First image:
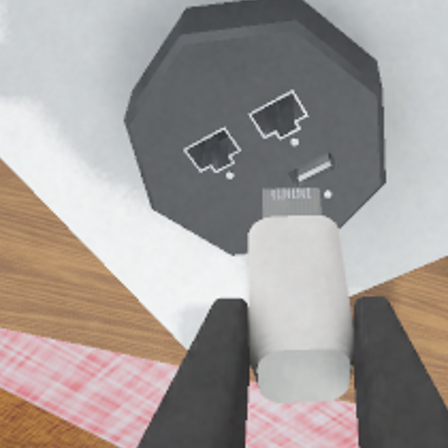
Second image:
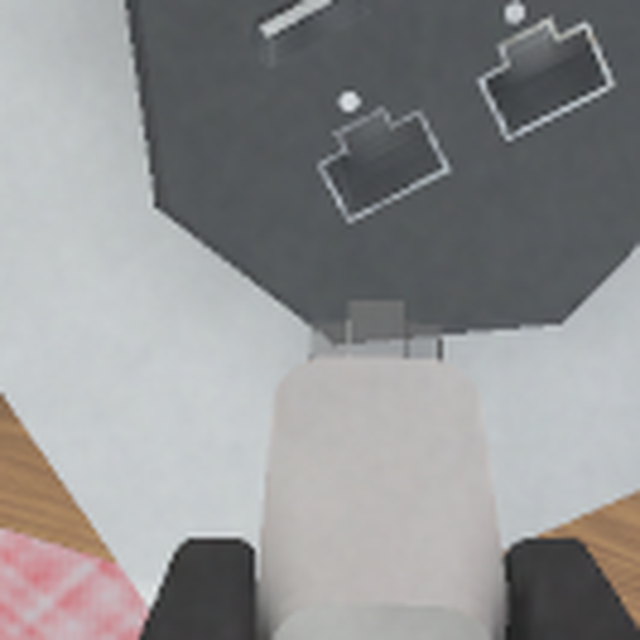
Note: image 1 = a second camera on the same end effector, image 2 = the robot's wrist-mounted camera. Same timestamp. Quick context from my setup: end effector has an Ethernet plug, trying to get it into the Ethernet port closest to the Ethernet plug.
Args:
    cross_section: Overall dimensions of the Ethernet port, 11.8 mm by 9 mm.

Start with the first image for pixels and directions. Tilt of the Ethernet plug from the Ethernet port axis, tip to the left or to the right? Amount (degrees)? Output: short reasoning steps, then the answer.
Tip at [290, 201]
30 mm back along its center line: [298, 296]
If it were straight, that would be at [292, 298]
The difference has a component of 5.3 px to the right
At about 5.6 px/mm, that's 5.3 / 5.6 = 0.9 mm
Its rear end leans asin(0.9 / 30) = 2° that way, so its tip points to the left
Answer: left, 2°
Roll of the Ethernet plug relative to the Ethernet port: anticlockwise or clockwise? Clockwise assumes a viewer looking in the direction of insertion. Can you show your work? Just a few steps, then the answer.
Across its tip, its midline runs from [262, 202] to [318, 200]
Matched to the Ethernet port, that would run from [266, 213] to [315, 189]
So it's rolled about 29° clockwise
Answer: clockwise
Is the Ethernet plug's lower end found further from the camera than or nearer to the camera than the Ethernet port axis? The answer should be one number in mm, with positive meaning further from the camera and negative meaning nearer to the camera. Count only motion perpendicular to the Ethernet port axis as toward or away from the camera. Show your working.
The first image: tip at [290, 201], Ethernet port at [278, 114]
The second image: tip at [373, 355], Ethernet port at [383, 167]
Let g be the gap along the axis, d the offset away from the first image's camera, and s the offset to the right in the first image
s ≈ 2.6 mm
In the first image it looks 16.9 mm out along the axis: 0.47 g + 0.88 d - 0.01 s = 16.9
In the second image it looks 16.2 mm out along the axis: 0.32 g - 0.93 d - 0.18 s = 16.2
Solving: g = 42.3 mm, d = -3.4 mm
Answer: -3.4
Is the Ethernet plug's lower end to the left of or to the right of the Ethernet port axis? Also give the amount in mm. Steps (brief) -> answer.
Tip at [290, 201], Ethernet port at [278, 114]
Gap along the axis ≈ 42.2 mm
Pushed straight in, it lands at [288, 101]
Its miss has a component of 10.7 px to the right
Scale that way ≈ 4.04 px/mm
Offset = 10.7 / 4.04 = 2.6 mm
Answer: right, 2.6 mm
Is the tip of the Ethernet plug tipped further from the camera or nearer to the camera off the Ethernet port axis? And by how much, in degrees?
further, 1°
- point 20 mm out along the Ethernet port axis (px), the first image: [278, 158]
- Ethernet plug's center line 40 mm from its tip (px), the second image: [379, 601]
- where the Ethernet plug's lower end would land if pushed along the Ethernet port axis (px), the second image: [358, 196]
